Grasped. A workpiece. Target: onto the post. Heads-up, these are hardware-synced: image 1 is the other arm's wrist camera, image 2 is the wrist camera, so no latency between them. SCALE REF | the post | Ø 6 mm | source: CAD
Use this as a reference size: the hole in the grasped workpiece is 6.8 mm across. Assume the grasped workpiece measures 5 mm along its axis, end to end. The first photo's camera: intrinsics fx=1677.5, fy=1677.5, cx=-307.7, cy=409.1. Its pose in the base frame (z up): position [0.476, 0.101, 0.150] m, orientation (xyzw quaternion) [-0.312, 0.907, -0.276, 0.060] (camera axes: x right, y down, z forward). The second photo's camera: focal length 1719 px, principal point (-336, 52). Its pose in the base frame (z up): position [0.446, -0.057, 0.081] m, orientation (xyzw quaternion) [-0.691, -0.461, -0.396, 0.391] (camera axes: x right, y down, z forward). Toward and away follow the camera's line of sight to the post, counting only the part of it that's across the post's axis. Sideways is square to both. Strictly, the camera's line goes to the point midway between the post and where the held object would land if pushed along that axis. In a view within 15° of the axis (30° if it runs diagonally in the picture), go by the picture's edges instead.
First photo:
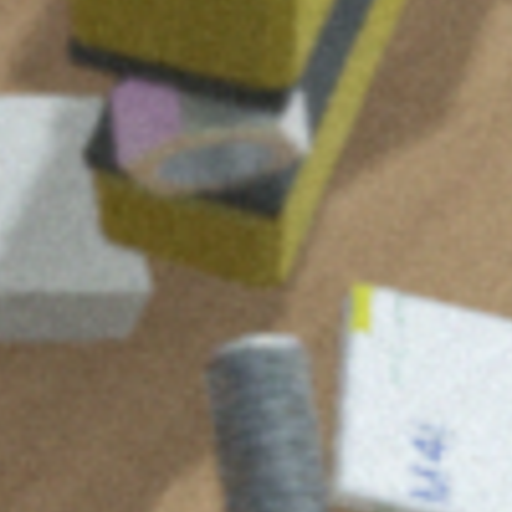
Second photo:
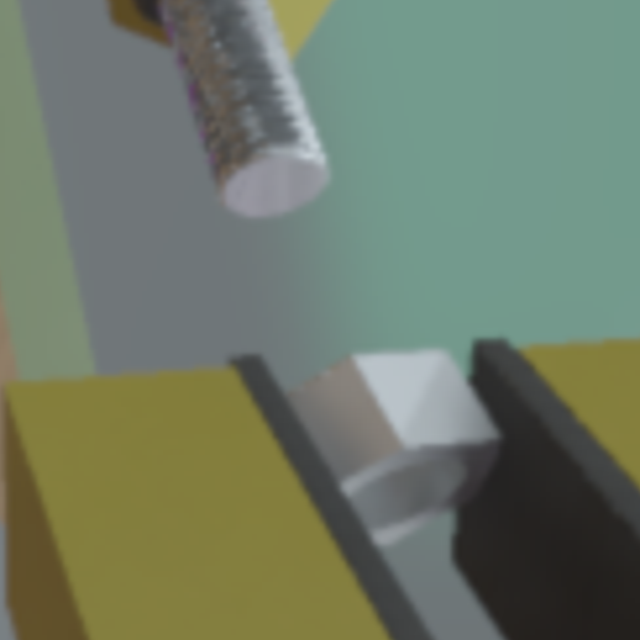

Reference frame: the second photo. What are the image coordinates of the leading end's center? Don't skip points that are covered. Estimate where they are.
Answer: (344, 405)
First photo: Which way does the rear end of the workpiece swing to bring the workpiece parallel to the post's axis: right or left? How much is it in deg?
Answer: 0.7 degrees left
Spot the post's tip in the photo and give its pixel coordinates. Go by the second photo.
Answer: (274, 186)
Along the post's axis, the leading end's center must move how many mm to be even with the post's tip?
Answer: 12.9 mm
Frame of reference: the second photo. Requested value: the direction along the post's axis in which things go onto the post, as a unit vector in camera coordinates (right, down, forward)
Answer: [-0.04, -0.75, 0.66]
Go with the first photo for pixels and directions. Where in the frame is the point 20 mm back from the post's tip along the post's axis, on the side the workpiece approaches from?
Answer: (212, 62)
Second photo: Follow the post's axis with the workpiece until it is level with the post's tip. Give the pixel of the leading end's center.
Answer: (274, 194)
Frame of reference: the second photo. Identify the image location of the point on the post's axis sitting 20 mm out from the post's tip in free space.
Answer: (391, 535)
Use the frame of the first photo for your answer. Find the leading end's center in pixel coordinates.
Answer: (214, 163)
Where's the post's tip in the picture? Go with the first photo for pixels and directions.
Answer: (254, 358)
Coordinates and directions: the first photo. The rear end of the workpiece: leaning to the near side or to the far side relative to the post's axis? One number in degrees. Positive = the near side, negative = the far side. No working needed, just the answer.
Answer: 10.7
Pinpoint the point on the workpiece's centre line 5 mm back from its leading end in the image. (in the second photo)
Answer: (395, 496)
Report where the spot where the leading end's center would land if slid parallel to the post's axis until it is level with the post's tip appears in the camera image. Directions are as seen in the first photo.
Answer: (241, 358)
